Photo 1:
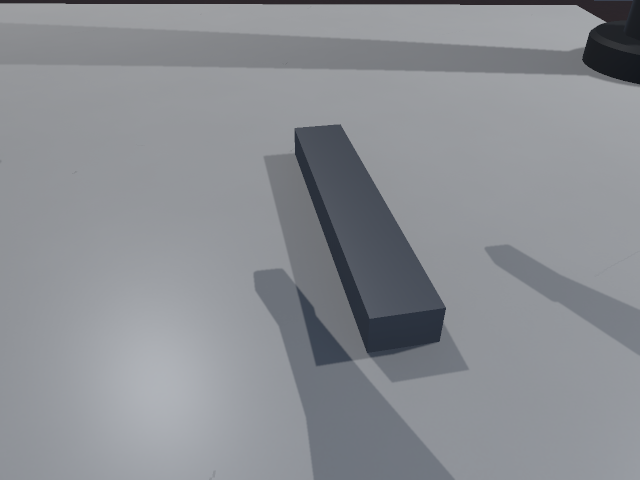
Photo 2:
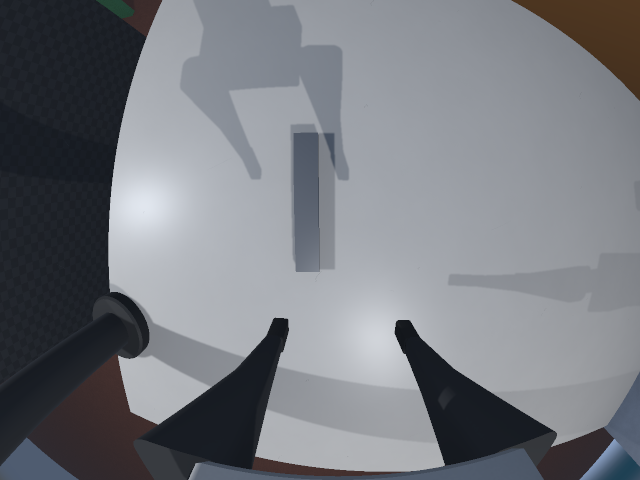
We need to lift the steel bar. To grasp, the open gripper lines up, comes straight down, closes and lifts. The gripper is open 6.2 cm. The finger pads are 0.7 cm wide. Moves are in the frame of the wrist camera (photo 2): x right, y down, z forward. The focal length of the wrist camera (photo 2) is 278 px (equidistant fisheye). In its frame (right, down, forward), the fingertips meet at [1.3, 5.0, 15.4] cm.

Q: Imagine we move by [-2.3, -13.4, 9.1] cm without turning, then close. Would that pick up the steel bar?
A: Yes.

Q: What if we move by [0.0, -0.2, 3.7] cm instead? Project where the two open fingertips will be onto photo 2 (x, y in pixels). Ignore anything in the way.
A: [294, 307] and [381, 308]

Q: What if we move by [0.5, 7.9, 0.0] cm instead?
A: [300, 432] and [392, 431]

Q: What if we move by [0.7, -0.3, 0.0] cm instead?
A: [299, 320] and [405, 321]

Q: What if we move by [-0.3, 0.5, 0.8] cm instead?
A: [285, 328] and [386, 330]

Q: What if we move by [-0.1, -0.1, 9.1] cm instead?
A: [298, 293] and [367, 295]

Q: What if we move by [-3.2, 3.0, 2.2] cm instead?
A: [248, 354] and [338, 359]

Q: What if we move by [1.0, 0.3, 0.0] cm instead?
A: [306, 331] and [410, 331]

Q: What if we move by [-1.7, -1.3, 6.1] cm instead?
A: [276, 286] and [354, 288]
